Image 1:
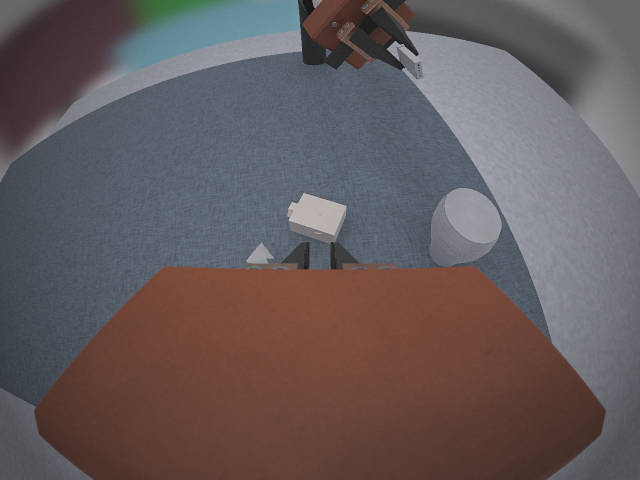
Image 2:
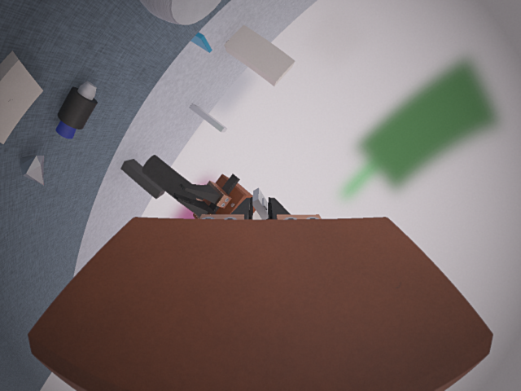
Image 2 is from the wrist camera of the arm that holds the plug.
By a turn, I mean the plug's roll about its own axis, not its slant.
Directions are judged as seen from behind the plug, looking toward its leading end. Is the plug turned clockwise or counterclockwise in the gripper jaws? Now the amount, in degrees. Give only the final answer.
30 degrees counterclockwise
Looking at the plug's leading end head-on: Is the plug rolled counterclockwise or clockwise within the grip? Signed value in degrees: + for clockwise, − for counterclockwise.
30
